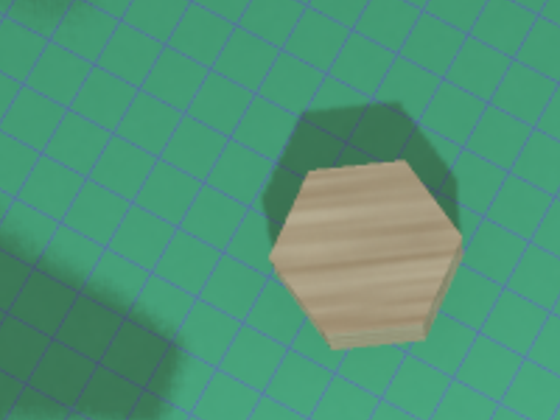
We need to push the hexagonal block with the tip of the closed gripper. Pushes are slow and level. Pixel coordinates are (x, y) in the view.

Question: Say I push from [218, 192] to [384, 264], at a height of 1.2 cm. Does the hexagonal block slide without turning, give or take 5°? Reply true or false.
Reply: true
